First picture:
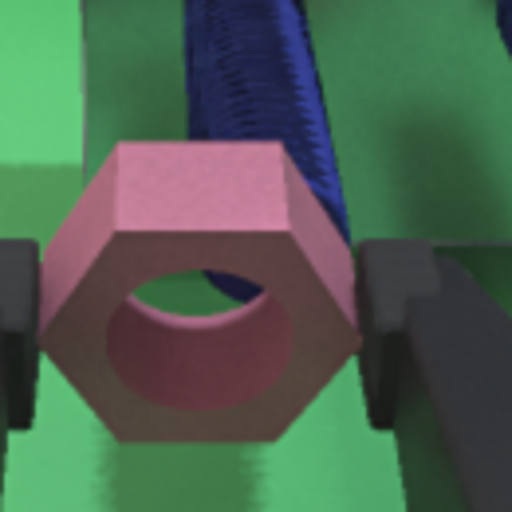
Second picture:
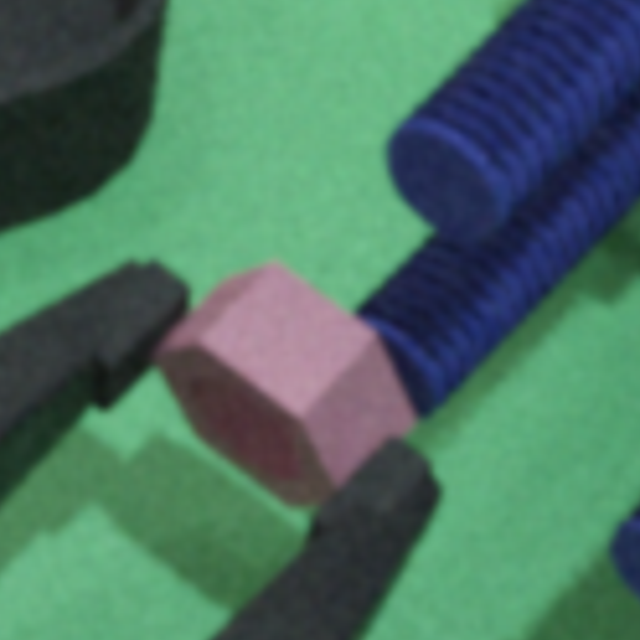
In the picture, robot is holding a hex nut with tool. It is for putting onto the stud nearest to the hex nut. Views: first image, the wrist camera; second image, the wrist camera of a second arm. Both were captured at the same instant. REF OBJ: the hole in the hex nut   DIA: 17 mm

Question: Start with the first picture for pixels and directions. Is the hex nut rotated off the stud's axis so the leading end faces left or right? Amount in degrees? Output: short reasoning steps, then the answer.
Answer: Leading end at (196, 250)
10 mm back along its center line: (198, 317)
If it were straight, that would be at (199, 306)
The difference has a component of 1.7 px left
At about 10.94 px/mm, that's 1.7 / 10.94 = 0.2 mm
Its rear end leans asin(0.2 / 10) = 1° that way, so its leading end points right
Final answer: Right, 1°
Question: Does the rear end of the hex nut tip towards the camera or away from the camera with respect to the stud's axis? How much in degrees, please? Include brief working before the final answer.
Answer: If it were straight, the hex nut would be seen about 31° from end-on
It's seen about 38° from end-on
Its rear end leans 38 - 31 = 7° away from the camera, so its leading end points towards the camera
Final answer: Away, 7°
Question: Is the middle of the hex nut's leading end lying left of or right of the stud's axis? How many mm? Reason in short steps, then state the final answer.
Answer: Leading end at (196, 250), stud at (272, 244)
Gap along the axis ≈ 2.9 mm
Pushed straight on, it lands at (196, 235)
Its miss has a component of 75.2 px left
Scale that way ≈ 10.21 px/mm
Offset = 75.2 / 10.21 = 7.4 mm
Final answer: Left, 7.4 mm
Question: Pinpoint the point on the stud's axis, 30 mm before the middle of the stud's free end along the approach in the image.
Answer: (295, 429)
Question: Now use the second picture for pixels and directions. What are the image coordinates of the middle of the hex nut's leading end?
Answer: (319, 347)
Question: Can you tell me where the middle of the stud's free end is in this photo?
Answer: (383, 373)
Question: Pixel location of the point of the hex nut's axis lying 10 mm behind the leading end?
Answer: (265, 407)
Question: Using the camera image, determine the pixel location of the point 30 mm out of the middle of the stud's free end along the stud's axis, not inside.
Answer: (221, 540)
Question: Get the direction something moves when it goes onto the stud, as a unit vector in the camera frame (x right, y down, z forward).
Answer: [0.67, -0.69, 0.27]
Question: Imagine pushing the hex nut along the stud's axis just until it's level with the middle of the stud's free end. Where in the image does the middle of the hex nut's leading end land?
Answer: (335, 332)
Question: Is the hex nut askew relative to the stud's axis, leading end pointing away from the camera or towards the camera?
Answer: Towards
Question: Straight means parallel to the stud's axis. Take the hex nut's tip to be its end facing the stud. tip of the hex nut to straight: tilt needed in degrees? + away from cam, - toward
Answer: +7°
